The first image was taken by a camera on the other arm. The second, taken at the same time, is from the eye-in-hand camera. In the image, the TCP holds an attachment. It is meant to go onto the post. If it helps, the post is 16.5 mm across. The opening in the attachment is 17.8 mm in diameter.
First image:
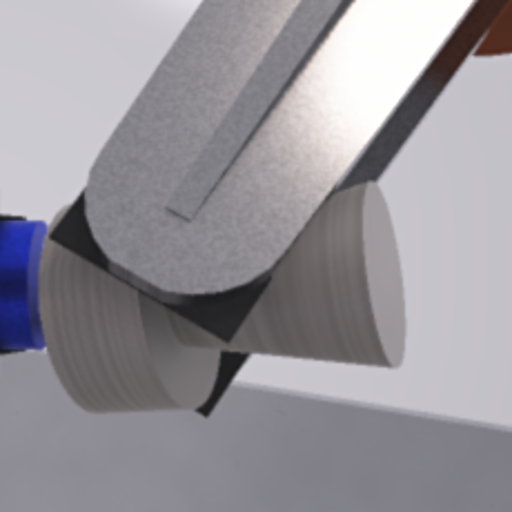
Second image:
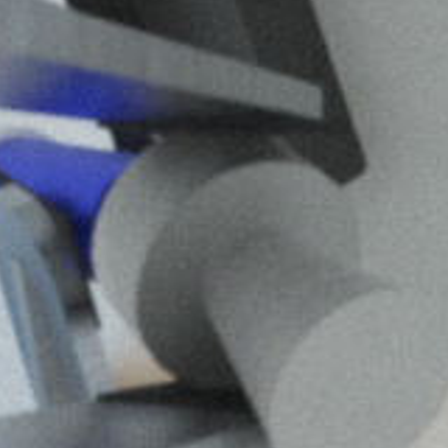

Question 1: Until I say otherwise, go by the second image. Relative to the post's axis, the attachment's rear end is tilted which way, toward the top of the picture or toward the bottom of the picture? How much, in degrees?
Down, 17°
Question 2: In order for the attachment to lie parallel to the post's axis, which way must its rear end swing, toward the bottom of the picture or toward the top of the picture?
Up
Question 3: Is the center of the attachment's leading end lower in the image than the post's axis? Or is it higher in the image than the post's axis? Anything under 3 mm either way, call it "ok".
ok
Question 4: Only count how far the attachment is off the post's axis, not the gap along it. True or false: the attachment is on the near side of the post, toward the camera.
False
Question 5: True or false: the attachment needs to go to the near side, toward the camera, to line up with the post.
True
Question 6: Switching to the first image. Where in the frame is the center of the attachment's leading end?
(88, 307)
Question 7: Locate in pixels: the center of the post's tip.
(42, 285)
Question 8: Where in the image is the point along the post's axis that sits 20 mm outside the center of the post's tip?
(204, 286)
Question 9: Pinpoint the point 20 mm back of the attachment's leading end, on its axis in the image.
(248, 289)
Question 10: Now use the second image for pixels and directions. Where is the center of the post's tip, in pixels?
(157, 230)
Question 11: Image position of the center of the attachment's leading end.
(203, 231)
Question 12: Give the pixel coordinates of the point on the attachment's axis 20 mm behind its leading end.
(289, 313)
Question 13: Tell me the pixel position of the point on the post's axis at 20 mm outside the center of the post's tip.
(244, 253)
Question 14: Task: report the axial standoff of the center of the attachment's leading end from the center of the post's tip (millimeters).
6.0 mm
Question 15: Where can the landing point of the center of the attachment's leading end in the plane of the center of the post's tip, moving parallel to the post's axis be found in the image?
(178, 225)
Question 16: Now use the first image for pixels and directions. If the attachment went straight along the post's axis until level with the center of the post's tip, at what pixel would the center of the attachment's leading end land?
(41, 306)
